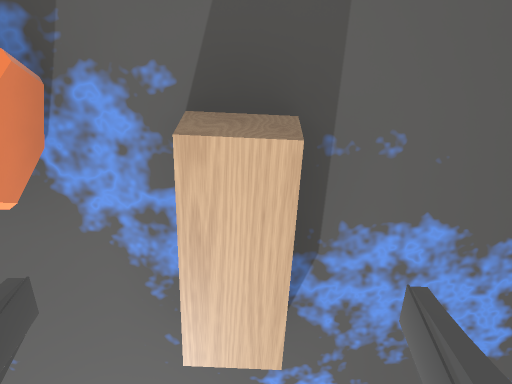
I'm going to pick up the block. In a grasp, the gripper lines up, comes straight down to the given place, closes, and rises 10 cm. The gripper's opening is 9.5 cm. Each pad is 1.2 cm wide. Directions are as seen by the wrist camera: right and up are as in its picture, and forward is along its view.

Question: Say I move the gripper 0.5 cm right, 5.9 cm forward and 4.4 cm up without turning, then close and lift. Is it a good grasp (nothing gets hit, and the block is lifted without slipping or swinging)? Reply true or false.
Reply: true

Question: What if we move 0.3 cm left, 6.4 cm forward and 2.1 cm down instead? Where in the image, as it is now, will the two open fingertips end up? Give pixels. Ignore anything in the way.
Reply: (107, 309) and (342, 314)

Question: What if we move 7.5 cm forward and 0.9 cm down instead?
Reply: (123, 273) and (343, 278)

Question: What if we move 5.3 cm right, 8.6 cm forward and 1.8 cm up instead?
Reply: (247, 210) and (457, 215)

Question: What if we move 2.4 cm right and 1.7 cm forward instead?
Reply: (145, 281) and (465, 288)
